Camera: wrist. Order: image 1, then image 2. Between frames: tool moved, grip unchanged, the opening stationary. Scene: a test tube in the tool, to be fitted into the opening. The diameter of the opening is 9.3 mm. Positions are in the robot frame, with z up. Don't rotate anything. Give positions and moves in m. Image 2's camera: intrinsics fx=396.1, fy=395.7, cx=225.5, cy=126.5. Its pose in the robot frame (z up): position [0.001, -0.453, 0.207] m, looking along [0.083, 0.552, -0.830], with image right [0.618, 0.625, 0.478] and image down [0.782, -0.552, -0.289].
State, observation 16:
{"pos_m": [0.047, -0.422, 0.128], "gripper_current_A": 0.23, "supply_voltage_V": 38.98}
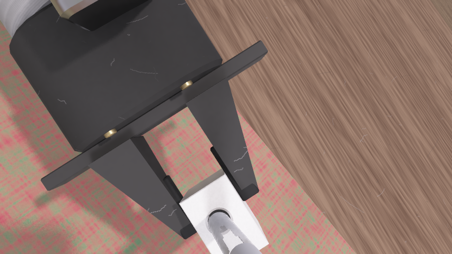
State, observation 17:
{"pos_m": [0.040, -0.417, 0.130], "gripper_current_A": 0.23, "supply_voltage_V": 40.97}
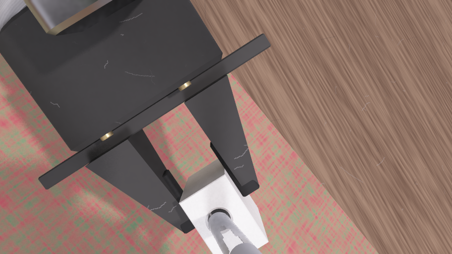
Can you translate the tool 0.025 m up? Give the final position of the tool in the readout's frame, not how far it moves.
[0.040, -0.417, 0.155]
